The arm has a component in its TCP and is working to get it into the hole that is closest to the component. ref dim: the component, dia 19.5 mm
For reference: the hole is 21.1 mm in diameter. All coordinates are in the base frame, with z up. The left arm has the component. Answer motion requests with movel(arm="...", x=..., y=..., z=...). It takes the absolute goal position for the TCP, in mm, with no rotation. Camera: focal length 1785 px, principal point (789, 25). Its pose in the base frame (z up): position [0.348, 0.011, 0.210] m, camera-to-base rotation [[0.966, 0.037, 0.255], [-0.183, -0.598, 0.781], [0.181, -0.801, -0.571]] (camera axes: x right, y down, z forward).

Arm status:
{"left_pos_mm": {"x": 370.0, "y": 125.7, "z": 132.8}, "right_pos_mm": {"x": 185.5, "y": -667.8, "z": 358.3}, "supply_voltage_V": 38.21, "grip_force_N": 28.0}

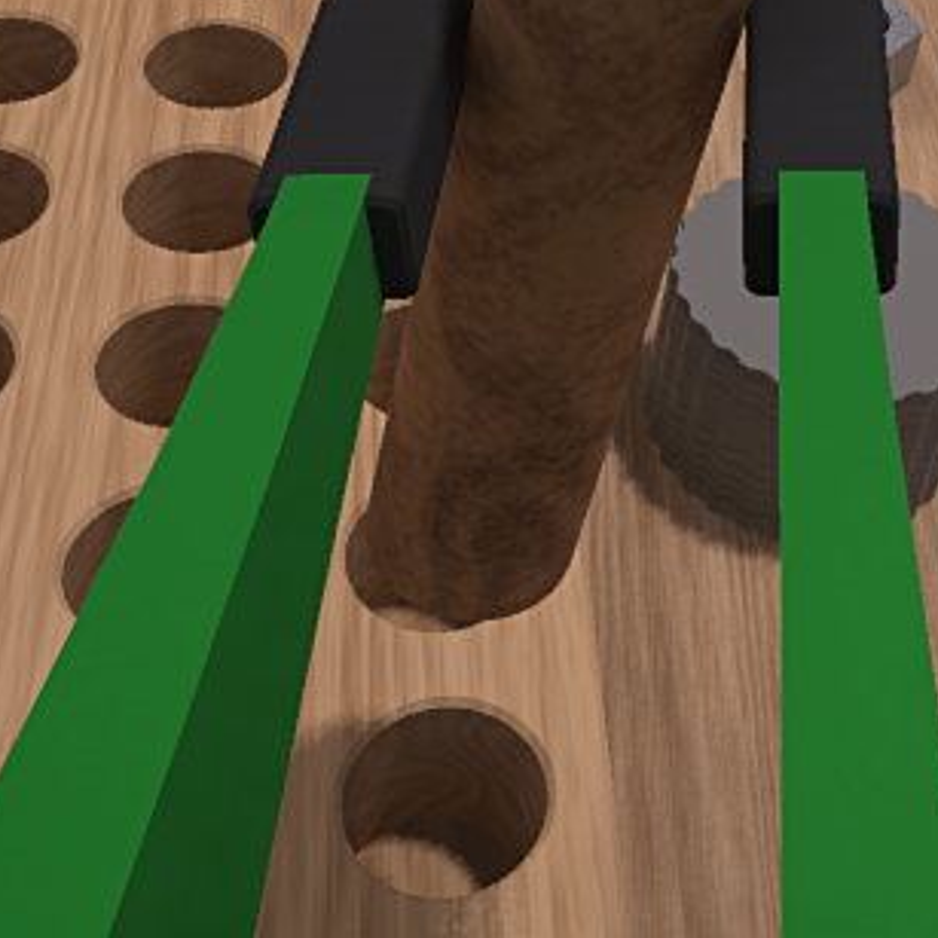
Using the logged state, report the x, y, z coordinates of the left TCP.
{"x": 370.0, "y": 125.7, "z": 132.8}
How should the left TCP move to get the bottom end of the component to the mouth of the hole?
movel(arm="left", x=370.4, y=121.9, z=96.1)
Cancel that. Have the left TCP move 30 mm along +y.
movel(arm="left", x=370.0, y=155.7, z=132.8)
